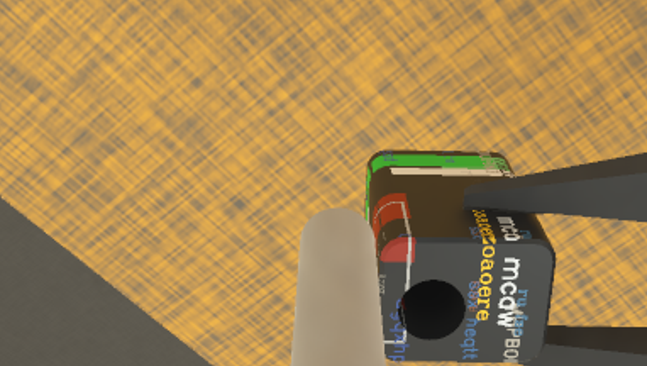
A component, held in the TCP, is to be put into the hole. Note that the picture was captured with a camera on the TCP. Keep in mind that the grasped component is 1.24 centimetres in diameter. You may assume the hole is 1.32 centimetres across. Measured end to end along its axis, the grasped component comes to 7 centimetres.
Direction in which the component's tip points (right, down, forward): [-0.03, -0.46, 0.89]
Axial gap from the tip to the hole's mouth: 21.3 mm
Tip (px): [337, 242]
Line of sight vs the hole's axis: 28 degrees

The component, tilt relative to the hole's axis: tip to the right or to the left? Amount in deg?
1 degree right

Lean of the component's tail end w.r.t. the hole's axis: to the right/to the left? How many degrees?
1 degree left
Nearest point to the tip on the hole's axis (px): [444, 364]
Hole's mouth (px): [431, 310]
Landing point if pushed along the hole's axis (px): [334, 197]

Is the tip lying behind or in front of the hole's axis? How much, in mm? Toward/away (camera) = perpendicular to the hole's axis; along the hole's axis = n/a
26.3 mm in front

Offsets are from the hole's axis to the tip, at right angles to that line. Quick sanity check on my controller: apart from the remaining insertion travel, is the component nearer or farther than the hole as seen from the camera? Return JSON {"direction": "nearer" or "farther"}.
{"direction": "nearer"}
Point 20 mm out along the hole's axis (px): [443, 361]
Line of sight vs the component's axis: 23 degrees
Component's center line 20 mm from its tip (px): [337, 295]
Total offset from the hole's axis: 30.1 mm
